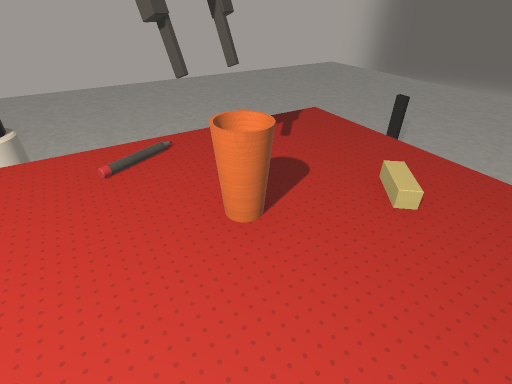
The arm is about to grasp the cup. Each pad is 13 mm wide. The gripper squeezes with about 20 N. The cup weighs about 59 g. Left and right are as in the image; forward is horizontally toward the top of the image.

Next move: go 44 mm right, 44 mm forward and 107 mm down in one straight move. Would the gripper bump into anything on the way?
No
